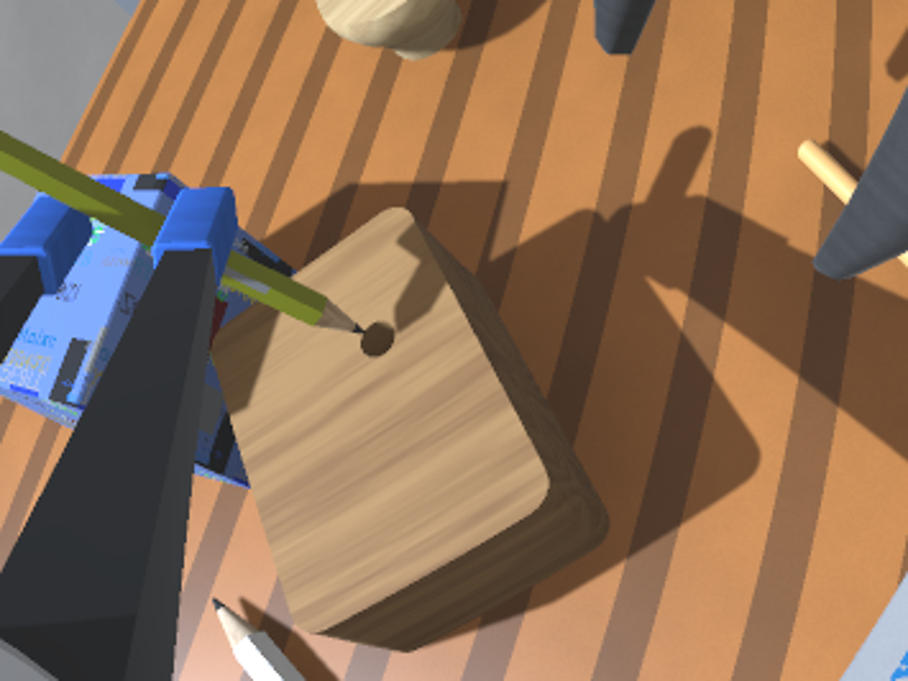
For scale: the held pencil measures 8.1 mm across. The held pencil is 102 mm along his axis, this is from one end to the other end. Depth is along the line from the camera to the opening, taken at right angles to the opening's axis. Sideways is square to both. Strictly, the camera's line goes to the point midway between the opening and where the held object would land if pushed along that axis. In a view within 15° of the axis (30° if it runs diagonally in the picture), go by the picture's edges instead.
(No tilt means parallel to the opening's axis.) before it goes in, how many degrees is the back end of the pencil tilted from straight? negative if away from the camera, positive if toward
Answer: -29°
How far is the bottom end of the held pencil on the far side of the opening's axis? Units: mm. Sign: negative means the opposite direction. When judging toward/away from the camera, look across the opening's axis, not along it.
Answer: -0.7
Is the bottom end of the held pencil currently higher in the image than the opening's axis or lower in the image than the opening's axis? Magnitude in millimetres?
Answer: 0.7 mm lower
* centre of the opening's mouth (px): (377, 338)
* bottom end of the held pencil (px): (364, 332)
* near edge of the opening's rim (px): (390, 348)
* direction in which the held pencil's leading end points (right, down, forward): [0.85, 0.46, 0.25]
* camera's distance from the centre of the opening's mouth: 21.2 cm
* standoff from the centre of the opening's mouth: 5.9 mm
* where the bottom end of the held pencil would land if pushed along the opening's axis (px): (377, 342)
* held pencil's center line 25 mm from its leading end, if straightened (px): (299, 284)
